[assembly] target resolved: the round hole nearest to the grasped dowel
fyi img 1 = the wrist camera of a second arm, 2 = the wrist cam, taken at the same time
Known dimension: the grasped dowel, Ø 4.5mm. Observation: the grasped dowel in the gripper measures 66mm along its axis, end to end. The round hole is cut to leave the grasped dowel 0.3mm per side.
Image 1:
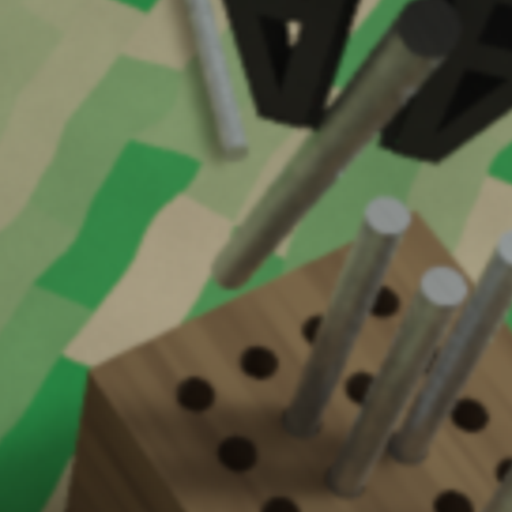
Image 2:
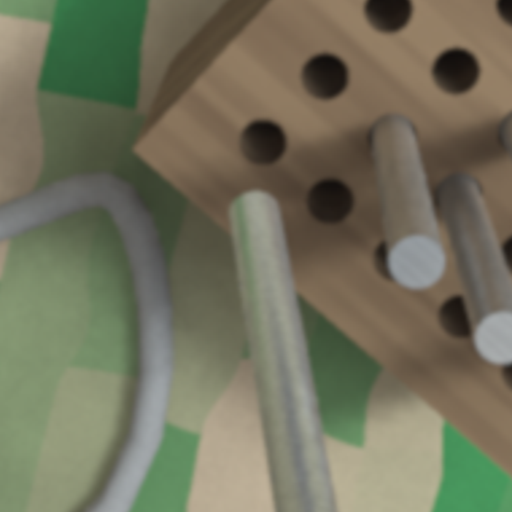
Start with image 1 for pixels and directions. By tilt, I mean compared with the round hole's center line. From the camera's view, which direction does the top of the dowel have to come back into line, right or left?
Left
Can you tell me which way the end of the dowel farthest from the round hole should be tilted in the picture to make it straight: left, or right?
Left
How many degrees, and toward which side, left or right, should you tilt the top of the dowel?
7 degrees, left
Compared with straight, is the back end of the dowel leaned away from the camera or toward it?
Toward the camera
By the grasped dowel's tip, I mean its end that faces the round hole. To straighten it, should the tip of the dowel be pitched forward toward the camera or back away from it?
The tip should be pitched forward toward the camera.
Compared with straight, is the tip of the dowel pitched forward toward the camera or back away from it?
The tip is pitched back away from the camera.
